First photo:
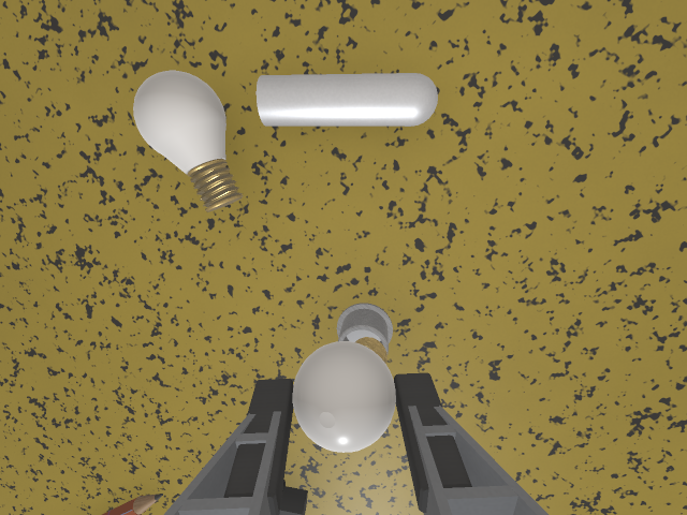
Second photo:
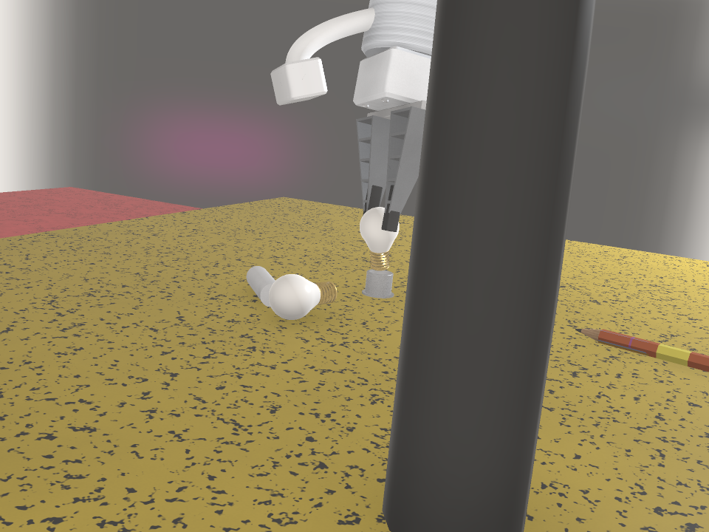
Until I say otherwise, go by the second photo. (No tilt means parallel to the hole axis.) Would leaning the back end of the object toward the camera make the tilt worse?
Yes

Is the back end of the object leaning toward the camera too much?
Yes

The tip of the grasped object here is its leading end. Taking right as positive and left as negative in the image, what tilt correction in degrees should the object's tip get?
-6.1°

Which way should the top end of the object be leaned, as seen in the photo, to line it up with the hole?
Right

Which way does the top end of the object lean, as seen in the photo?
Left

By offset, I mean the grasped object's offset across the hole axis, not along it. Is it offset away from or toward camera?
Away

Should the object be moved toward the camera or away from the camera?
toward the camera
